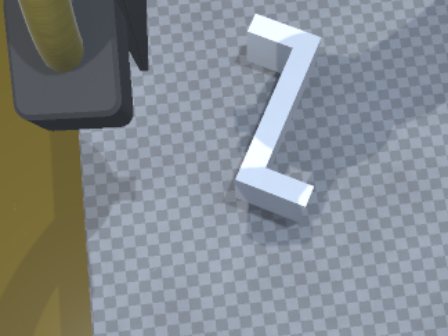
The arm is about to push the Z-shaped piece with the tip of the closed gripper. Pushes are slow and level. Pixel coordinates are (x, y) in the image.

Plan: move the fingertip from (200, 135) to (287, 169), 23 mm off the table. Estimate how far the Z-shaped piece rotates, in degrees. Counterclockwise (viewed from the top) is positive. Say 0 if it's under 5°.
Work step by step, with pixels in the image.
In the image, it goes mostly right.
The center of mass is at (277, 118). Projected to the push's height, it's at (278, 114).
The push's line passes below the center of mass.
Pushing right, below the center of mass, turns it counterclockwise.
Answer: 22
